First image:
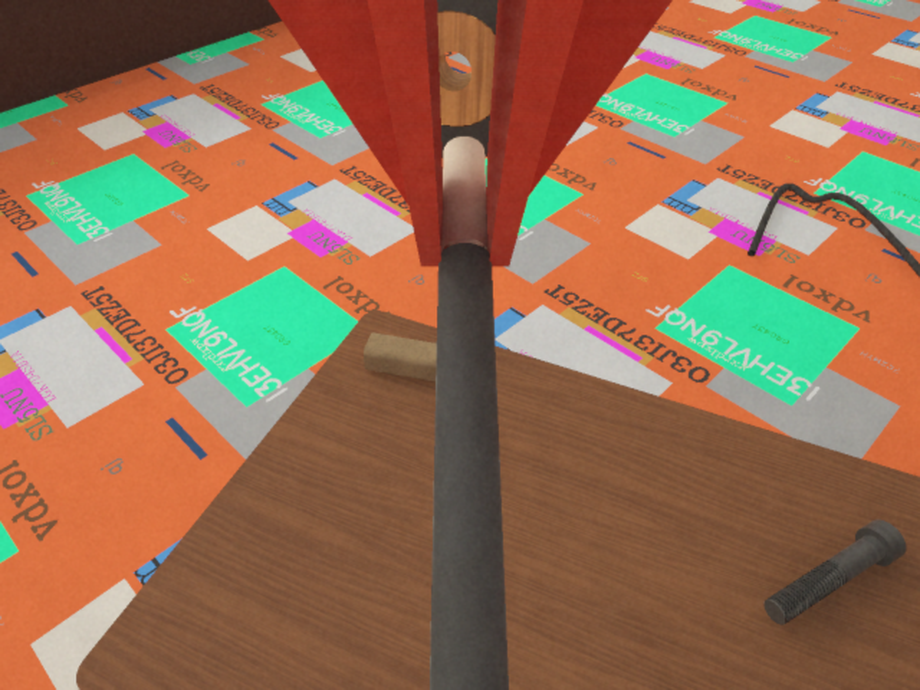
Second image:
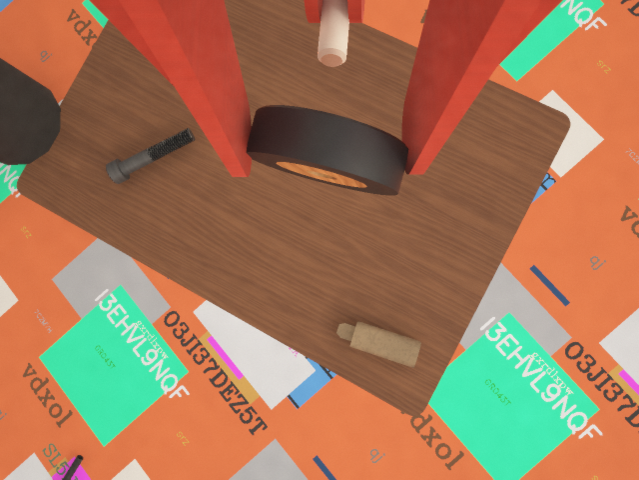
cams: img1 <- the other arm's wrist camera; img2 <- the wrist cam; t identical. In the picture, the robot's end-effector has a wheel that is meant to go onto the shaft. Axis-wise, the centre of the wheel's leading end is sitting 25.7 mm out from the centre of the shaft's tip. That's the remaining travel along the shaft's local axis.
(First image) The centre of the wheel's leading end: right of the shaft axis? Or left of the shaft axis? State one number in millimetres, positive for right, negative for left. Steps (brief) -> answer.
Leading end at (452, 71), shaft at (464, 149)
Gap along the axis ≈ 25.7 mm
Pushed straight on, it lands at (452, 139)
Its miss has a component of 11.8 px left
Scale that way ≈ 4.54 px/mm
Offset = 11.8 / 4.54 = 2.6 mm
Answer: -2.6
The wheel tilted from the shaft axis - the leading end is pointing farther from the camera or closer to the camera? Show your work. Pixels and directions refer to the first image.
Leading end at (452, 71)
10 mm back along its center line: (460, 58)
If it were straight, that would be at (452, 48)
The difference has a component of 9.0 px farther from the camera
At about 3.68 px/mm, that's 9.0 / 3.68 = 2.4 mm
Its back end leans asin(2.4 / 10) = 14° that way, so its leading end points closer to the camera
Answer: closer
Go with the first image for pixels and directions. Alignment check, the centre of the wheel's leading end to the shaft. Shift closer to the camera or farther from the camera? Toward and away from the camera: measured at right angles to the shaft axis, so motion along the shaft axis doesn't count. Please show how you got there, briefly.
The first image: leading end at (452, 71), shaft at (464, 149)
The second image: leading end at (332, 131), shaft at (331, 60)
Let g be the gap along the axis, d the offset away from the first image's camera, and s the offset to the right in the first image
s ≈ -2.6 mm
In the first image it looks 18.2 mm out along the axis: 0.62 g - 0.78 d - 0.01 s = 18.2
In the second image it looks 19.5 mm out along the axis: 0.83 g + 0.56 d + 0.07 s = 19.5
Solving: g = 25.7 mm, d = -2.9 mm
Answer: farther
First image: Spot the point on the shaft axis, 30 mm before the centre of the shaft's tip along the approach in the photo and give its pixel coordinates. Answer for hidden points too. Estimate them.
(463, 72)
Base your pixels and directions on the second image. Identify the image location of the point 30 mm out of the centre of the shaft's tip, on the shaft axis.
(323, 148)
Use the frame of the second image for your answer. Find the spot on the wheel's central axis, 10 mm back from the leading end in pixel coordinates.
(324, 164)
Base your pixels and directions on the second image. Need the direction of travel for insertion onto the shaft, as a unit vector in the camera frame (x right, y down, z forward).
[0.09, -0.96, 0.25]
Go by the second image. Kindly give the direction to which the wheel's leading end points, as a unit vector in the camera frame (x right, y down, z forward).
[0.25, -0.97, -0.02]
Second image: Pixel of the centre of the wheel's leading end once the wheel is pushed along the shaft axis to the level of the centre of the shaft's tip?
(339, 55)
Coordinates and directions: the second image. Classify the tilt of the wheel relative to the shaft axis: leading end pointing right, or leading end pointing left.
right
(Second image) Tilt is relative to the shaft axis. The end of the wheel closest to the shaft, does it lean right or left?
It leans right.
